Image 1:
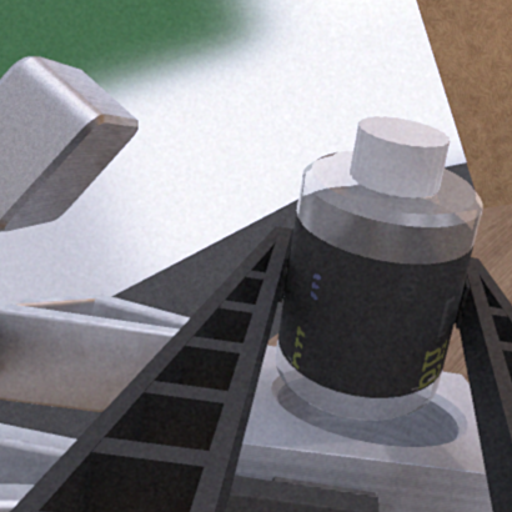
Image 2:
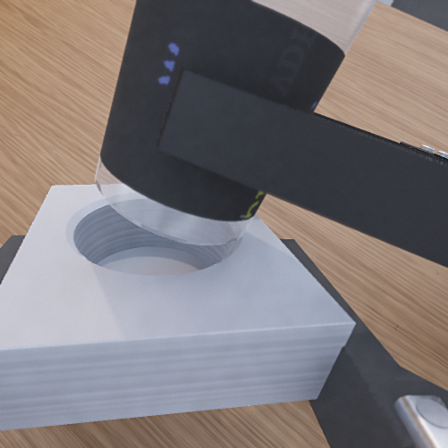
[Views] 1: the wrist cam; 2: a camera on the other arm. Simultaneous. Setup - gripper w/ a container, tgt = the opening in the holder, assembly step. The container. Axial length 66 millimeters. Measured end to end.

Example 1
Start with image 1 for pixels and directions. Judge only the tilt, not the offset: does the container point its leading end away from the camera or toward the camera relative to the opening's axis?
away

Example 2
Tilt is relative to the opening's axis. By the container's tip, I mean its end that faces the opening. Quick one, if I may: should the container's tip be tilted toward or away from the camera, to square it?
Toward

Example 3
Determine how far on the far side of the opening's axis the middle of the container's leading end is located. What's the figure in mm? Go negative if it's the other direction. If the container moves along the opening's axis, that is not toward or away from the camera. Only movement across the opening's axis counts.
-5

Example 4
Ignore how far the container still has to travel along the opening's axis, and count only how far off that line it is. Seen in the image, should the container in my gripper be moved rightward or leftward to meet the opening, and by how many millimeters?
Rightward, 5 mm

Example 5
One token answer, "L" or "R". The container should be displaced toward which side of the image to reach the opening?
R
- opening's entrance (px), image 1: (370, 402)
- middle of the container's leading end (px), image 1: (357, 370)
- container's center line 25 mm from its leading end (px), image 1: (373, 286)
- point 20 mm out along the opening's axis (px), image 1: (384, 329)
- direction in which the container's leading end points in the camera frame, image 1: [-0.18, 0.92, 0.35]
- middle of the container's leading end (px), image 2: (170, 203)
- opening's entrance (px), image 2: (154, 223)
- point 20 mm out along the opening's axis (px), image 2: (155, 158)
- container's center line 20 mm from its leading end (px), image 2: (197, 132)
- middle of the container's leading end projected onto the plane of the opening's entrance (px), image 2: (168, 231)
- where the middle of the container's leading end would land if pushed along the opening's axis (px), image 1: (350, 404)

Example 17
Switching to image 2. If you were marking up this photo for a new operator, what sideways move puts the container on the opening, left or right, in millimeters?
Left, 4 mm

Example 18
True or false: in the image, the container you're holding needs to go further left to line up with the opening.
True
